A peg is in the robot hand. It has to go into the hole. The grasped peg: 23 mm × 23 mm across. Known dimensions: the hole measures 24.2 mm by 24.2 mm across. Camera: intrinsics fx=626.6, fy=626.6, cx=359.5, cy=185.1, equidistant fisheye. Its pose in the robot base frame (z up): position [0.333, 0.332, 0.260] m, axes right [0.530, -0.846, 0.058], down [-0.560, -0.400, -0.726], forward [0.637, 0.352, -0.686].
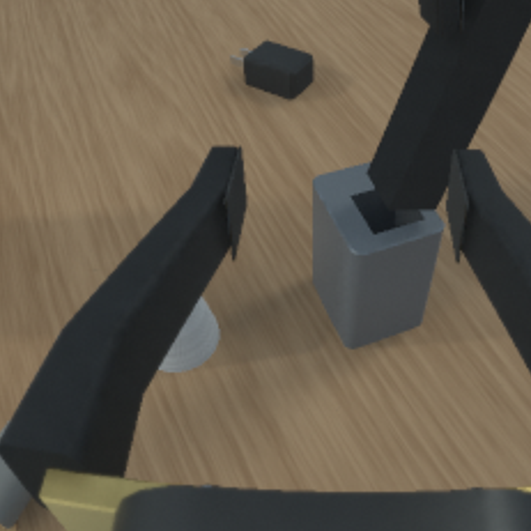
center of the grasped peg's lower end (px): (399, 193)
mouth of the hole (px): (387, 207)
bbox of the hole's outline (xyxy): [350, 182, 425, 234]
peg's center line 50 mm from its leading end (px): (447, 91)
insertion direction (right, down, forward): [-0.06, 0.73, 0.69]
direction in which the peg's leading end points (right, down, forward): [-0.33, 0.77, 0.54]
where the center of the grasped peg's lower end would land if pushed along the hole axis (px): (397, 210)
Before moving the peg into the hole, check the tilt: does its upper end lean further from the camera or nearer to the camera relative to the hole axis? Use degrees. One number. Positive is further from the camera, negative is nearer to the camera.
10.1
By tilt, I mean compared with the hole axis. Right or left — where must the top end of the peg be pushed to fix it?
It must be pushed to the left.
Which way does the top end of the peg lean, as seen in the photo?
Right
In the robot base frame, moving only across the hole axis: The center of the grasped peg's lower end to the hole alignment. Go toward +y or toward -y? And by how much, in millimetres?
+y, 4.5 mm
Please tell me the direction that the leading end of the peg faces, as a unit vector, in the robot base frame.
[-0.26, 0.16, -0.95]
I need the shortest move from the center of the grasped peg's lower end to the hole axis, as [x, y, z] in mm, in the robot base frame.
[-1.0, 4.5, 0.0]
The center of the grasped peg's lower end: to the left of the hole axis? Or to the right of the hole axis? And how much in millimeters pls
right, 4.5 mm
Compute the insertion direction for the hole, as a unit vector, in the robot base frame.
[0.00, 0.00, -1.00]
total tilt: 17.8°
